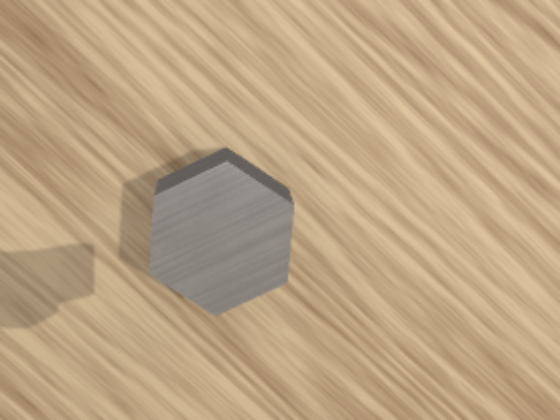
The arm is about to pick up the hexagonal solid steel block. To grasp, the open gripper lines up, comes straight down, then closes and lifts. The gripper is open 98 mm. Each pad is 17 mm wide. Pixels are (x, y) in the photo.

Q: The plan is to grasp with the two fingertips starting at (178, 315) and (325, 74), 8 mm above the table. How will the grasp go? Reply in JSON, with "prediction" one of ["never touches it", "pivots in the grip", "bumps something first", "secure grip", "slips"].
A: {"prediction": "secure grip"}
